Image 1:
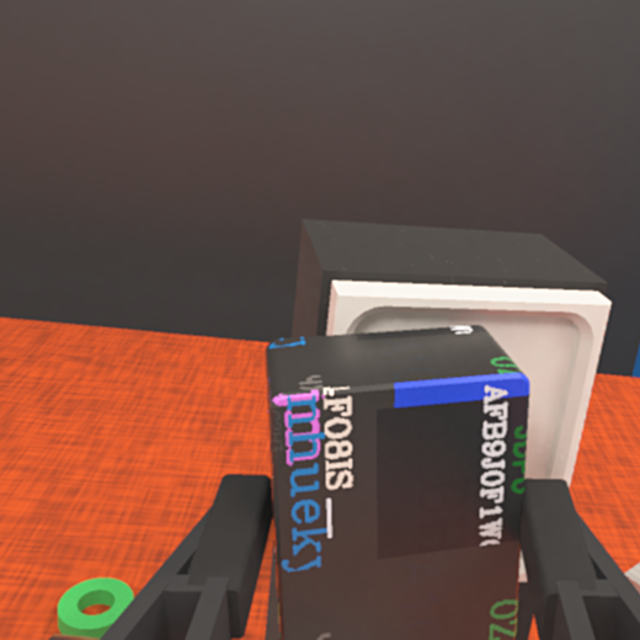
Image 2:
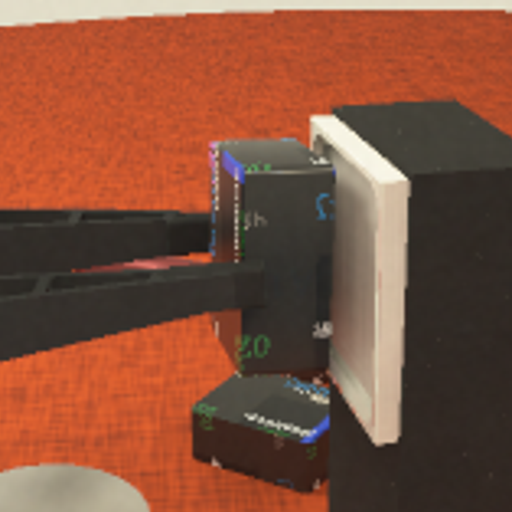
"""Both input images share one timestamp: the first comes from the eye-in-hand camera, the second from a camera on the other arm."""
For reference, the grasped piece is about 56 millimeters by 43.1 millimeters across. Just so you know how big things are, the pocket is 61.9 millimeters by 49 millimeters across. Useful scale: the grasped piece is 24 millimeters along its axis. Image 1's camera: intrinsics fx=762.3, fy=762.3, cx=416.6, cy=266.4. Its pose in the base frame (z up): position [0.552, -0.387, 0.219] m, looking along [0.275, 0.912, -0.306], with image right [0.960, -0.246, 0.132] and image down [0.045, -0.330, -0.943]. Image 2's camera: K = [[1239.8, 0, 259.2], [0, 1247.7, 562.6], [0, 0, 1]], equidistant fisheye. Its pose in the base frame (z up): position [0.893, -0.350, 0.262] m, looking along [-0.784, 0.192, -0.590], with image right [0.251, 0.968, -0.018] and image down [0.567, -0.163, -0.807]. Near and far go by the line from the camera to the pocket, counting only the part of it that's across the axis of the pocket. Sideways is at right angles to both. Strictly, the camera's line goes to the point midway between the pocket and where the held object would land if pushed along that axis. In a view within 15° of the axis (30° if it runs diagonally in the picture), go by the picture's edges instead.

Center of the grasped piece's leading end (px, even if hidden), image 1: (380, 461)
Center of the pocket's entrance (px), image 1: (455, 453)
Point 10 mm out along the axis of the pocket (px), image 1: (470, 481)
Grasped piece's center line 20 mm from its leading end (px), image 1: (399, 519)
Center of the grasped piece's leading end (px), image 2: (311, 250)
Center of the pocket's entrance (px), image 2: (341, 275)
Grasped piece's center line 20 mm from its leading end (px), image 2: (239, 254)
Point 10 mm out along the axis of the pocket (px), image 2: (305, 279)
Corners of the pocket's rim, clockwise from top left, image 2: (314, 136), (375, 193), (369, 422), (314, 342)
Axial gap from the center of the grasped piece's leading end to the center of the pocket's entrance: 3 mm
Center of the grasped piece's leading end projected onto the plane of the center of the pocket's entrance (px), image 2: (322, 249)
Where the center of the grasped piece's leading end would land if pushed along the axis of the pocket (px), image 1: (377, 452)

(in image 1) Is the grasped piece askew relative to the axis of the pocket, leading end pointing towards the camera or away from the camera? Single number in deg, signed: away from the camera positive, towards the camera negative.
4

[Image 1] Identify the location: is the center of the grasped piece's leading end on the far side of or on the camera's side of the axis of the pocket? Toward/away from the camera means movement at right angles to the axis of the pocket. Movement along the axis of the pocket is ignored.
Camera's side

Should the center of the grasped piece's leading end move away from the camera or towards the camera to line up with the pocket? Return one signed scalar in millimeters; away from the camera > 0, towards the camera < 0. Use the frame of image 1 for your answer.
9

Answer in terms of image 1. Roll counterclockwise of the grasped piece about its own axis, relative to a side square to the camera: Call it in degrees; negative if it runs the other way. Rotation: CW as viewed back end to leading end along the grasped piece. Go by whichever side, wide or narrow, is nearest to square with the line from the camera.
-16

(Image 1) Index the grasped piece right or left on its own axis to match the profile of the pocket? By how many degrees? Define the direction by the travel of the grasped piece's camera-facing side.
Right, 6 degrees
